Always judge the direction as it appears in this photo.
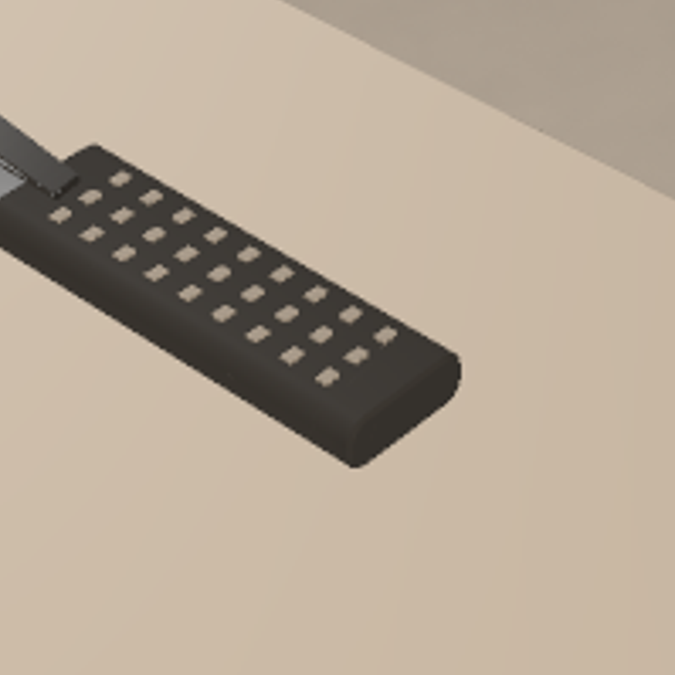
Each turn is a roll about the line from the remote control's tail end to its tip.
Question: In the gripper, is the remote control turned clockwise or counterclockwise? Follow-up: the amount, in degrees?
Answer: 12° clockwise
